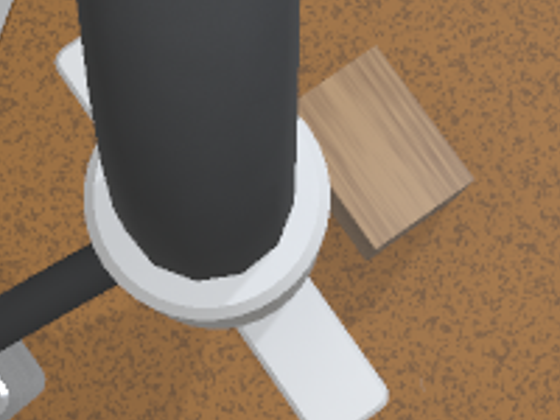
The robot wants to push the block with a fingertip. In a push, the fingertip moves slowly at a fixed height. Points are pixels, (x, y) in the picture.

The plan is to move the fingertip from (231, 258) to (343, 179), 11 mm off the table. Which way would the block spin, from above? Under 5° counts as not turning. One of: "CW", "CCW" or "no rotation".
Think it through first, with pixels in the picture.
In the picture, it goes mostly right.
The center of mass is at (371, 157). Projected to the push's height, it's at (368, 163).
The push's line passes through the center of mass.
Pushing right, through the center of mass, slides it with almost no turn.
Answer: no rotation
